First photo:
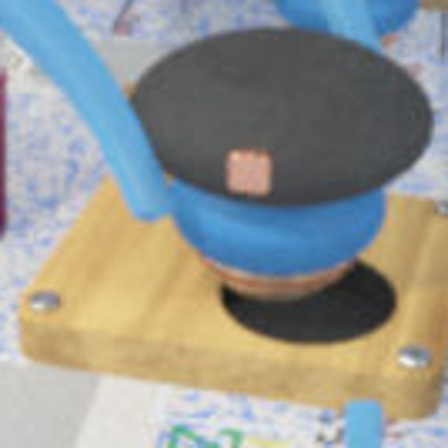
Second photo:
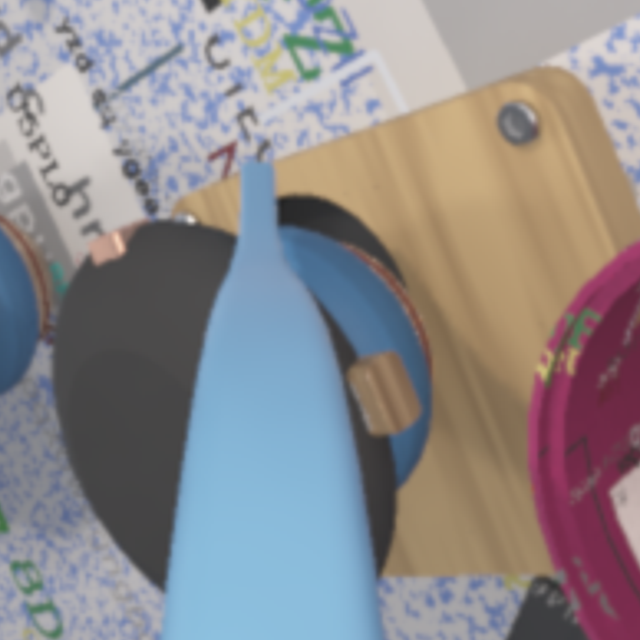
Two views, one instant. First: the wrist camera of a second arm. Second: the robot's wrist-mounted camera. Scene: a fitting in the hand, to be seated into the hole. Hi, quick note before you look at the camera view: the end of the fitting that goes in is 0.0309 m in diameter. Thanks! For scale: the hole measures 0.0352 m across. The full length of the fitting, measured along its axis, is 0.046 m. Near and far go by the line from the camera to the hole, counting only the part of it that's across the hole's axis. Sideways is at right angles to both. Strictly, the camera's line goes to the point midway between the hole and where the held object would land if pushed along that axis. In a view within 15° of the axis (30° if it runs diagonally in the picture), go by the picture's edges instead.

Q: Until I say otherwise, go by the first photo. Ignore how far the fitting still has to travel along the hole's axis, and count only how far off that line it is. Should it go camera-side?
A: Yes.
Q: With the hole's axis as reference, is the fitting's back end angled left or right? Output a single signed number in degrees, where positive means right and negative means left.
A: 0
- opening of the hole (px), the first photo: (308, 294)
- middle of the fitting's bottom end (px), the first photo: (274, 271)
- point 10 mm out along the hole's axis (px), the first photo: (311, 250)
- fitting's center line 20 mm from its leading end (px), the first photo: (278, 182)
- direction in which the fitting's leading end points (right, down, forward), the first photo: [-0.06, 0.90, 0.43]
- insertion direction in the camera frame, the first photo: [-0.06, 0.90, 0.43]
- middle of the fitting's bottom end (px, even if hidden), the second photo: (367, 325)
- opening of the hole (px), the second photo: (323, 299)
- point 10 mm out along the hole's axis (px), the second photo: (282, 324)
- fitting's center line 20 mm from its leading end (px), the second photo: (283, 381)
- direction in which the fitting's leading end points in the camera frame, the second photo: [0.66, -0.24, 0.71]
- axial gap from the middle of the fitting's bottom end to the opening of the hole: 0.10 cm
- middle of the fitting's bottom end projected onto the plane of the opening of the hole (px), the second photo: (371, 322)
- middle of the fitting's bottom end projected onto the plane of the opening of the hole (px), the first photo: (274, 275)
